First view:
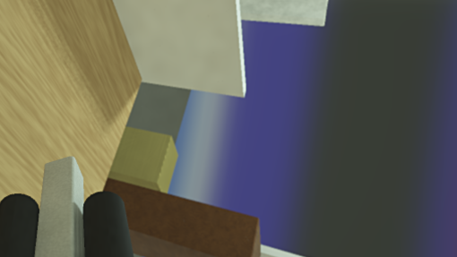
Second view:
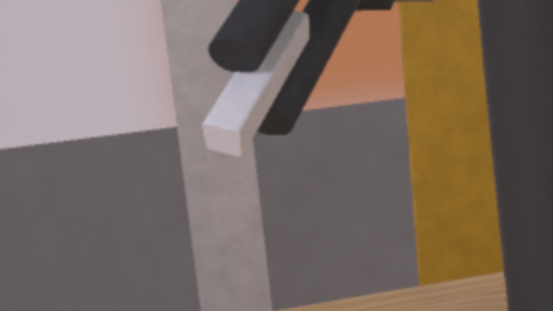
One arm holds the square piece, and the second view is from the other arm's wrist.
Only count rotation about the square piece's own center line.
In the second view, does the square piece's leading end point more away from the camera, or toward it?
toward

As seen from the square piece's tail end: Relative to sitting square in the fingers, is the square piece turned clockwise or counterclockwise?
counterclockwise

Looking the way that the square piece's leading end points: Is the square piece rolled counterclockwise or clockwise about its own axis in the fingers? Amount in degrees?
counterclockwise, 18°
